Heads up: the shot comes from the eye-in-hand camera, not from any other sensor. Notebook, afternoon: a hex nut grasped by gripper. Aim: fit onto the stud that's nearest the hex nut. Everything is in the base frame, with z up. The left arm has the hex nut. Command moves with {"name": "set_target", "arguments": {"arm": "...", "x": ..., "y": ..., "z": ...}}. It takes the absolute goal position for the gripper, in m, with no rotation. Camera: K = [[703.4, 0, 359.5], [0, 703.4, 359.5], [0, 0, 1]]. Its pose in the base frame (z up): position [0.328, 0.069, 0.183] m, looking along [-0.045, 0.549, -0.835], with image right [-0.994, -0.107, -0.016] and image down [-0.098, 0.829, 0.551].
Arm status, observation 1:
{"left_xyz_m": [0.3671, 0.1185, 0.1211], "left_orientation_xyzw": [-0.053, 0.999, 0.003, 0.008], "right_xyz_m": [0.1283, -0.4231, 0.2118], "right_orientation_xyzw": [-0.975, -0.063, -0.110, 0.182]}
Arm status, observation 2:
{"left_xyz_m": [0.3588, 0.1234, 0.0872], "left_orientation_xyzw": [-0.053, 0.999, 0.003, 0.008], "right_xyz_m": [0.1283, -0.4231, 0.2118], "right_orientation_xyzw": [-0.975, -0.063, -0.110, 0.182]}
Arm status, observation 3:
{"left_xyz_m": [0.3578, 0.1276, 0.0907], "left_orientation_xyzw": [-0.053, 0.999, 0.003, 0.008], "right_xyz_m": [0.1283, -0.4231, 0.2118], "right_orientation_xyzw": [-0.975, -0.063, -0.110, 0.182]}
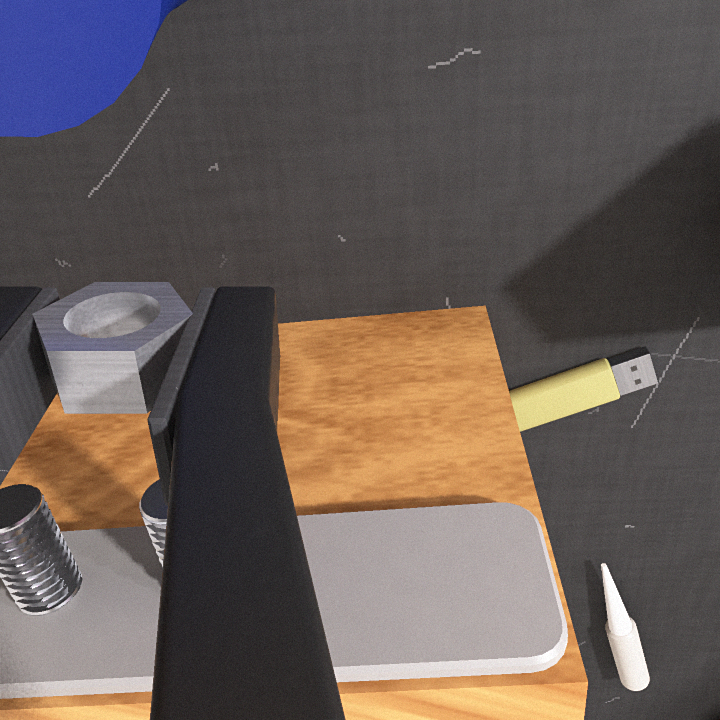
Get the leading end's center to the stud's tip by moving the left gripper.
{"name": "set_target", "arguments": {"arm": "left", "x": 0.3519, "y": 0.1515, "z": 0.0902}}

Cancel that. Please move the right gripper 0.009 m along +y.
{"name": "set_target", "arguments": {"arm": "right", "x": 0.1283, "y": -0.4141, "z": 0.2118}}
